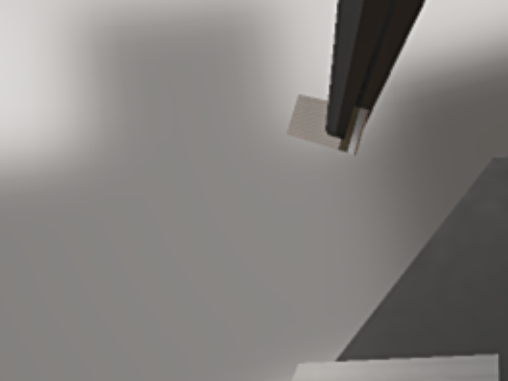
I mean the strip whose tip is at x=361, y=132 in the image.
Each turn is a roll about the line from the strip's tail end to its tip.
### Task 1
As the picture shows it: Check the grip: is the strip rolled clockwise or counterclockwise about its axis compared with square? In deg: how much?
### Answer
clockwise, 0.7°

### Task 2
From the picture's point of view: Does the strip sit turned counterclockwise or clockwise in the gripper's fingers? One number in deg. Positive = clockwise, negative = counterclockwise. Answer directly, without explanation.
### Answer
0.7

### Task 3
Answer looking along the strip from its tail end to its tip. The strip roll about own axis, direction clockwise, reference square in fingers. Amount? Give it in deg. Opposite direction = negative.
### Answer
-0.7
